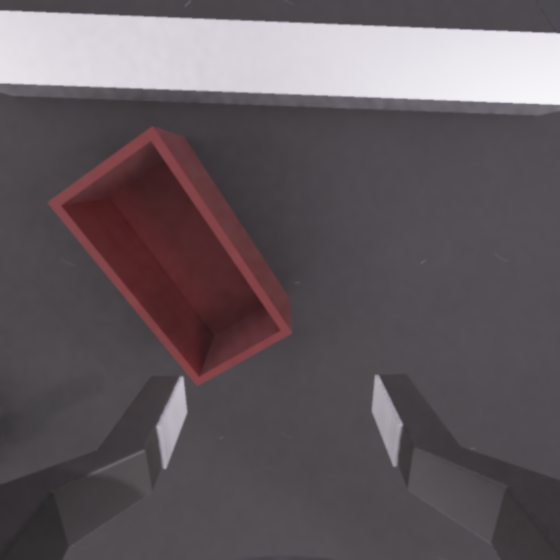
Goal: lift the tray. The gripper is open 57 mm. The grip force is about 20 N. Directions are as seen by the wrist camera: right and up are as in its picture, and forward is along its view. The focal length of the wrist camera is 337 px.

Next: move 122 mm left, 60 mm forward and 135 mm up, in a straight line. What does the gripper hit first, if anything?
The tray
